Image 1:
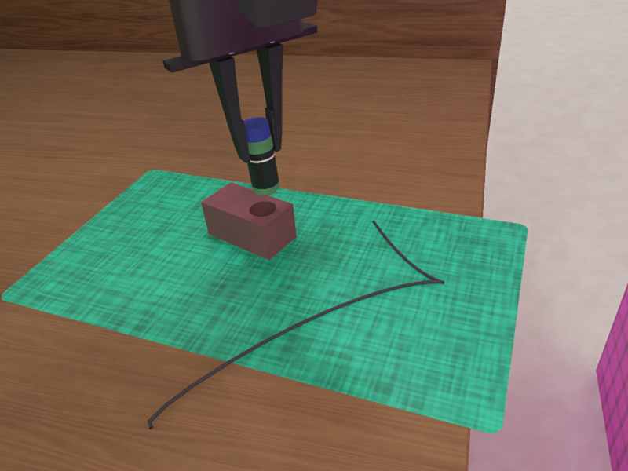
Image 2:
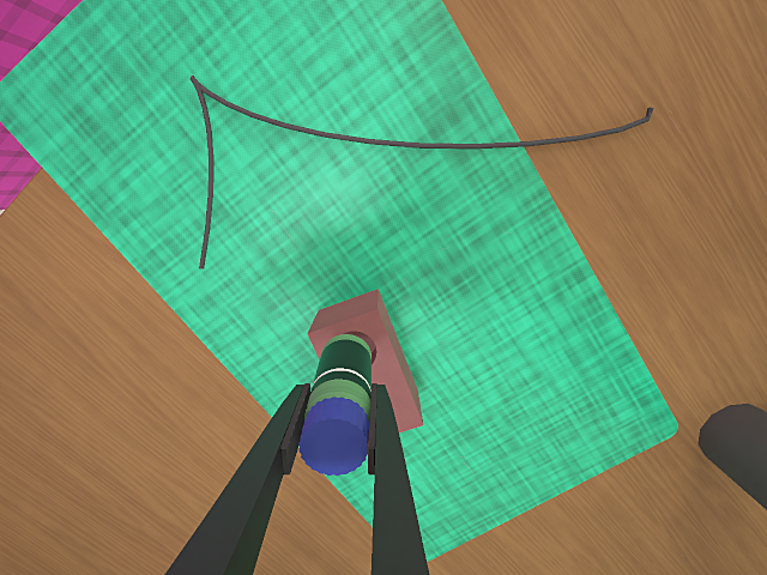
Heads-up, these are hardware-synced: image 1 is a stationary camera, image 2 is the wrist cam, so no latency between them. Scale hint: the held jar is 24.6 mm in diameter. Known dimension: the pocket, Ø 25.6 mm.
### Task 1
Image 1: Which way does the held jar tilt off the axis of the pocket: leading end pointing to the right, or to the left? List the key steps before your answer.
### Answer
Leading end at (266, 189)
50 mm back along its center line: (257, 138)
If it were straight, that would be at (259, 138)
The difference has a component of 2.1 px to the left
At about 1.2 px/mm, that's 2.1 / 1.2 = 1.8 mm
Its rear end leans asin(1.8 / 50) = 2° that way, so its leading end points to the right
=> right

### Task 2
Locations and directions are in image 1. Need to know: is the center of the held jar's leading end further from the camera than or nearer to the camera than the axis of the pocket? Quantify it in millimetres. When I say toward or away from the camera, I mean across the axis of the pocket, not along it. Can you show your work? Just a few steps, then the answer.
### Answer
Image 1: leading end at (266, 189), pocket at (262, 208)
Image 2: leading end at (346, 355), pocket at (354, 351)
Let g be the gap along the axis, d the offset away from image 1's camera, and s the offset to the right in image 1
s ≈ 6.1 mm
In image 1 it looks 16.5 mm out along the axis: 0.84 g + 0.55 d = 16.5
In image 2 it looks 2.1 mm out along the axis: 0.45 g + 0.86 d - 0.23 s = 2.1
Solving: g = 25.8 mm, d = -9.4 mm
=> 9.4 mm nearer
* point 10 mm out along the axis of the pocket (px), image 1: (261, 199)
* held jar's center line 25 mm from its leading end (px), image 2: (342, 382)
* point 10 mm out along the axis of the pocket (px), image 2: (352, 360)
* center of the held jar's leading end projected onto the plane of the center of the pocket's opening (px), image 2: (351, 333)
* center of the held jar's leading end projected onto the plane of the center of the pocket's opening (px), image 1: (270, 213)

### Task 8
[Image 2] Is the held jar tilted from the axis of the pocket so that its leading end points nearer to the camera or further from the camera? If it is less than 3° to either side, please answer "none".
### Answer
none

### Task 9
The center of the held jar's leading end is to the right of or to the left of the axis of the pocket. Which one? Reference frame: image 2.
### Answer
left

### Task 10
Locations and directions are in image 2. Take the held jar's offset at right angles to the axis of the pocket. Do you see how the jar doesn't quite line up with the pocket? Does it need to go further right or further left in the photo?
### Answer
It needs to go further right.
